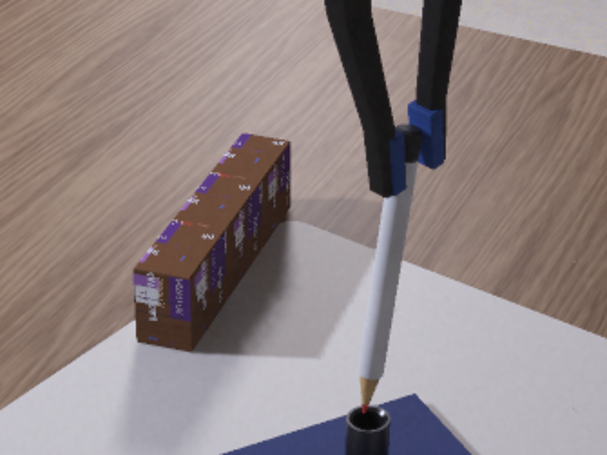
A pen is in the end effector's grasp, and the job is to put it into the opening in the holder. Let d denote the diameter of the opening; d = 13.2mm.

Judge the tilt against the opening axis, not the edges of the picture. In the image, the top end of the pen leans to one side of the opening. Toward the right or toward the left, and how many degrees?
Toward the right, 5.9°
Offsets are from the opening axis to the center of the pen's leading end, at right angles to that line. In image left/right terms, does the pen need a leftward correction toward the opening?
No
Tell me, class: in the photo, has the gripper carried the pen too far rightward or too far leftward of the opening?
It has carried it too far leftward.
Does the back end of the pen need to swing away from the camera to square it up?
No
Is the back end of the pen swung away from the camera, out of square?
Yes
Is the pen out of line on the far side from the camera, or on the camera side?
On the far side from the camera, 2.0 mm.
